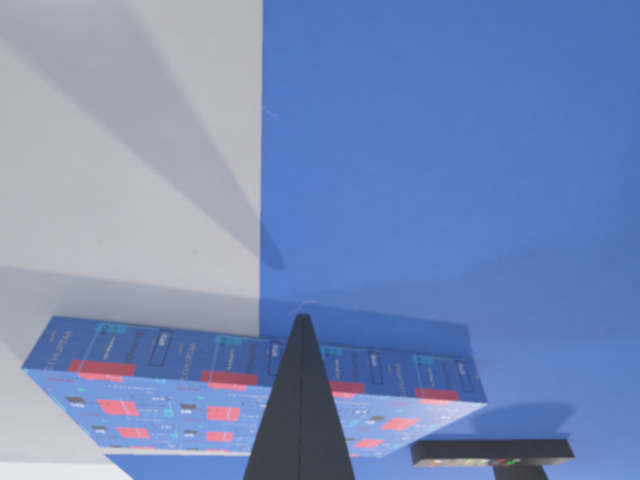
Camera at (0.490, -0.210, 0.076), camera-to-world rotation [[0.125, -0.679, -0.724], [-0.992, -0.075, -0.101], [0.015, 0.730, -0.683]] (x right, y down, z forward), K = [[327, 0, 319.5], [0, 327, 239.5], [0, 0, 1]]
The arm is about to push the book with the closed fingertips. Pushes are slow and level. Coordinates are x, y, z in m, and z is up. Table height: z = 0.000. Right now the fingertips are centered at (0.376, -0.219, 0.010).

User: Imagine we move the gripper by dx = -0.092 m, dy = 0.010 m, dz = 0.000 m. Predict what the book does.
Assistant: It slides along with almost no turn.

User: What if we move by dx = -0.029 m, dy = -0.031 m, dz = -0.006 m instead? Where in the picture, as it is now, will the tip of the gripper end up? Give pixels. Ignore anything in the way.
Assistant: (363, 340)

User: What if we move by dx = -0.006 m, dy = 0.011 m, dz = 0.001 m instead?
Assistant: (274, 325)

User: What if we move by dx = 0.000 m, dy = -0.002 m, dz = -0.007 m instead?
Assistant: (308, 301)

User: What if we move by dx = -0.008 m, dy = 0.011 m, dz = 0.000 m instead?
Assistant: (274, 324)

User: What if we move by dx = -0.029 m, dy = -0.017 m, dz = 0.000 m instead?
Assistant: (333, 350)

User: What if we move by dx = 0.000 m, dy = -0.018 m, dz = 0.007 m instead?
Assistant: (350, 336)
